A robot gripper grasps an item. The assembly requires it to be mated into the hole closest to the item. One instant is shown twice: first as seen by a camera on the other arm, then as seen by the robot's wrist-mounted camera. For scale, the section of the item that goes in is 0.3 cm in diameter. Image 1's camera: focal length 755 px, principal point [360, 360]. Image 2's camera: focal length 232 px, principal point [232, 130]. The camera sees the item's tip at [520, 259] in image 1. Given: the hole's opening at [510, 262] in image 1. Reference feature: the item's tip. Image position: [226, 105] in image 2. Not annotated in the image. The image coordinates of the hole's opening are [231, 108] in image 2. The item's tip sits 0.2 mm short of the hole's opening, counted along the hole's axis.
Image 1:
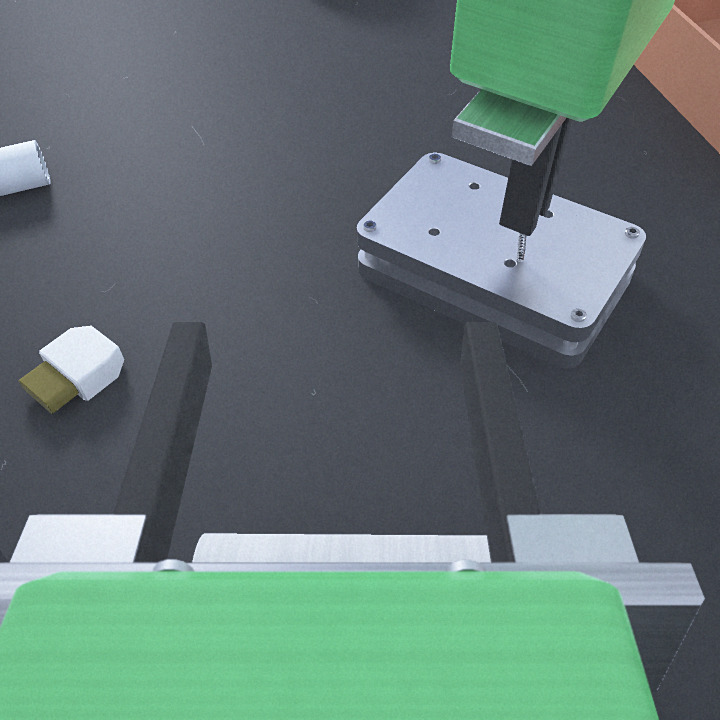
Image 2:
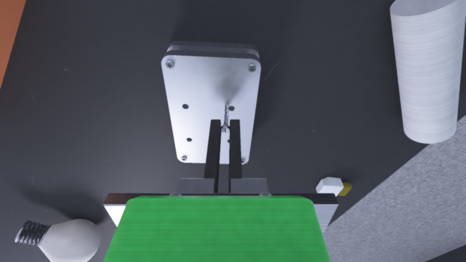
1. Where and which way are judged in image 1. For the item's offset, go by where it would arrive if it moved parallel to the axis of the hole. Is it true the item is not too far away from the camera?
No

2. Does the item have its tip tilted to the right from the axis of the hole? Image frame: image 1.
Yes

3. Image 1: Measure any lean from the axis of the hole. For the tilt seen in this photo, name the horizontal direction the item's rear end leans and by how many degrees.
Left, 3.6°

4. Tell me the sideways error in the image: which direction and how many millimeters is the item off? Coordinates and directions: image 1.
Right, 3.3 mm

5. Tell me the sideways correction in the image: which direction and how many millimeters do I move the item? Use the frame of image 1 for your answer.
Left, 3.3 mm

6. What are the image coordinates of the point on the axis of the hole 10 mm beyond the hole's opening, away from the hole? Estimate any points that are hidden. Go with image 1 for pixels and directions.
[513, 242]

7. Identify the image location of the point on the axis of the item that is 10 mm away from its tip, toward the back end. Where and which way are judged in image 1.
[522, 238]

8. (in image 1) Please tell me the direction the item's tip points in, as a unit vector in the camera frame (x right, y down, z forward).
[0.08, 0.66, 0.75]

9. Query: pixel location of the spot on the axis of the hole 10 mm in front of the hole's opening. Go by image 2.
[231, 117]

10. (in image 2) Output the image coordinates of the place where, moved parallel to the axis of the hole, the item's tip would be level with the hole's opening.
[226, 105]

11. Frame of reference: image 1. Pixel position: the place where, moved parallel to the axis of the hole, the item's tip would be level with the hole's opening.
[520, 260]
